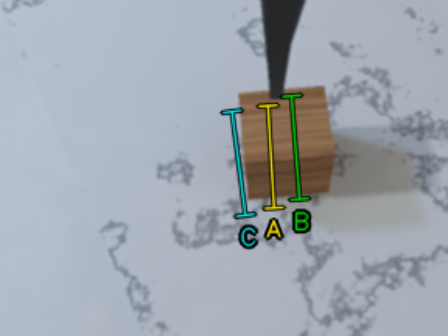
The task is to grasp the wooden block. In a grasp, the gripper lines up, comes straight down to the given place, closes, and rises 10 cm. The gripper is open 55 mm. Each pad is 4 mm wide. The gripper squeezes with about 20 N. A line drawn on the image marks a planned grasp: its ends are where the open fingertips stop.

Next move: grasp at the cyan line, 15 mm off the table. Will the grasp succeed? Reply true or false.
false
